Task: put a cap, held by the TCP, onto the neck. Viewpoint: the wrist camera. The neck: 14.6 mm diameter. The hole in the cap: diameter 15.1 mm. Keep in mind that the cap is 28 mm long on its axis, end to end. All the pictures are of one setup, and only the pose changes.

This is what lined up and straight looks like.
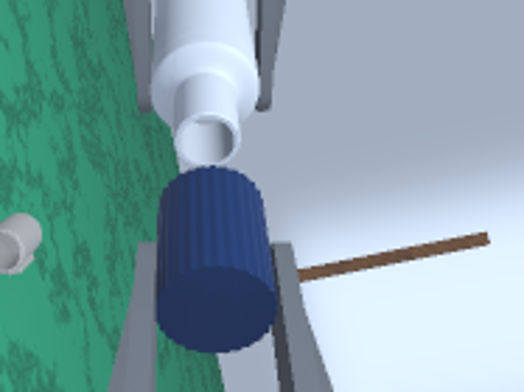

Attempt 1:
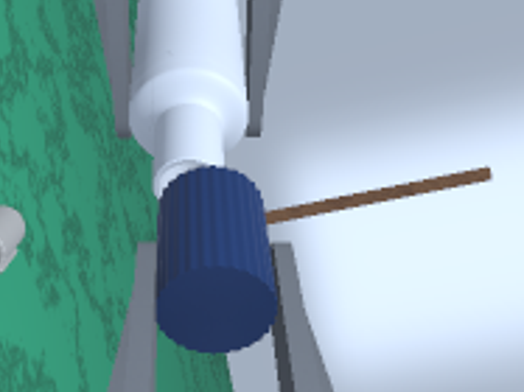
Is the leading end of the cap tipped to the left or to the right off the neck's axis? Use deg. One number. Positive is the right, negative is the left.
0

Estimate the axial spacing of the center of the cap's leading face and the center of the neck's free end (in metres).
0.0053 m

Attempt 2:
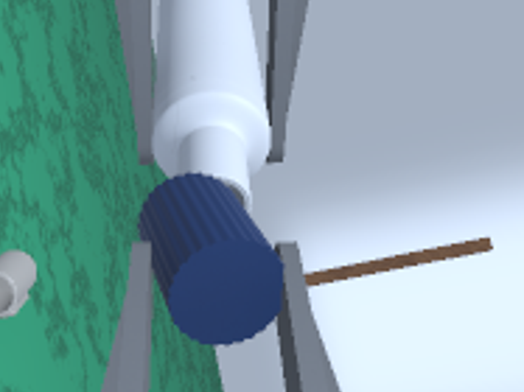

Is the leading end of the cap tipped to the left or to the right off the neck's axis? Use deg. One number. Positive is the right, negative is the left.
-13

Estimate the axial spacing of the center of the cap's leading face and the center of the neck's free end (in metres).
0.0032 m

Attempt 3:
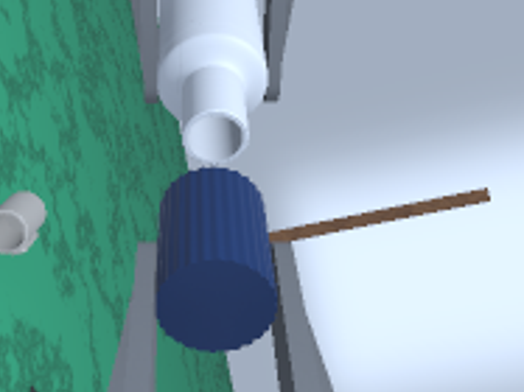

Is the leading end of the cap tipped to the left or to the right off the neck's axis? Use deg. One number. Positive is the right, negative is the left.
0

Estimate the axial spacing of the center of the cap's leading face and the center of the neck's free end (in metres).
0.0232 m
